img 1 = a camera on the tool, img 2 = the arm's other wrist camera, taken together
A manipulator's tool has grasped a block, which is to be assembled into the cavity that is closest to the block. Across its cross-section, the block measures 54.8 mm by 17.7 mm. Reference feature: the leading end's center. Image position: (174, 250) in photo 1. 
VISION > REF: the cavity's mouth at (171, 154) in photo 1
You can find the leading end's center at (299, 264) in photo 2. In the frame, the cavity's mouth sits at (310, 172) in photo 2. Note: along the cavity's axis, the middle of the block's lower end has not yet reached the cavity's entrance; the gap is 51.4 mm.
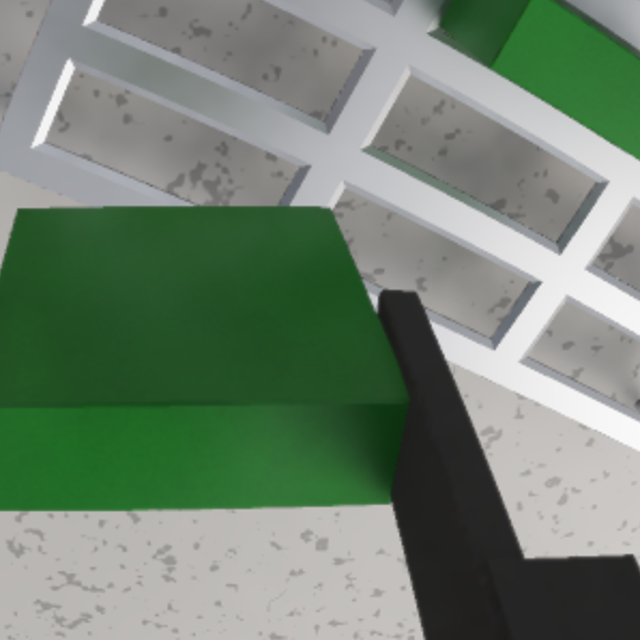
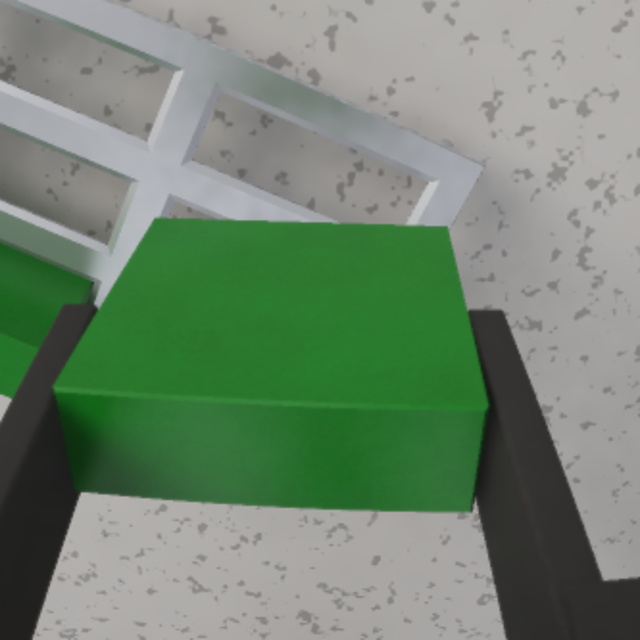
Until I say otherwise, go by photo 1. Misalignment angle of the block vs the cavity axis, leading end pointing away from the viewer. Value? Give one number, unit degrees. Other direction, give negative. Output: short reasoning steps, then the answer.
Leading end at (174, 250)
50 mm back along its center line: (186, 418)
If it were straight, that would be at (167, 412)
The difference has a component of 5.5 px away from the viewer
At about 6.15 px/mm, that's 5.5 / 6.15 = 0.9 mm
Its tail end leans asin(0.9 / 50) = 1° that way, so its leading end points toward the viewer
So: -1
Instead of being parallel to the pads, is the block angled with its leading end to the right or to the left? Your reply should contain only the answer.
left
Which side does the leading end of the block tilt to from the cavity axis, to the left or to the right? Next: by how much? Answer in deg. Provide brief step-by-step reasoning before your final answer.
Leading end at (174, 250)
50 mm back along its center line: (186, 418)
If it were straight, that would be at (167, 412)
The difference has a component of 19.2 px to the right
At about 7.55 px/mm, that's 19.2 / 7.55 = 2.5 mm
Its tail end leans asin(2.5 / 50) = 3° that way, so its leading end points to the left
So: 3 deg left
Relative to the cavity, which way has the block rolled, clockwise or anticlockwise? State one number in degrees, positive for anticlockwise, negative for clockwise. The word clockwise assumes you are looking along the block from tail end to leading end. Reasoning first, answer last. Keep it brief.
Across its leading end, its midline runs from (23, 252) to (323, 250)
Matched to the cavity, that would run from (32, 196) to (305, 302)
So it's rolled about 24° anticlockwise
So: +24
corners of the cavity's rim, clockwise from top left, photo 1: (73, 69), (300, 168), (263, 236), (42, 143)
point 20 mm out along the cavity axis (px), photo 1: (169, 186)
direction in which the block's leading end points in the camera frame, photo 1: [-0.03, -0.58, 0.81]
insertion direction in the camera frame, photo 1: [0.02, -0.56, 0.83]
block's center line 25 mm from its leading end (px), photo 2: (288, 328)
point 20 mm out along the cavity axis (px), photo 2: (309, 202)
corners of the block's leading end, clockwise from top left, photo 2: (157, 219), (444, 227), (438, 307), (163, 297)
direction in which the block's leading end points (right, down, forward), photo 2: [0.04, -0.40, 0.92]
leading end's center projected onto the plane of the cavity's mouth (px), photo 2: (304, 172)
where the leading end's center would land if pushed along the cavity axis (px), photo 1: (178, 155)
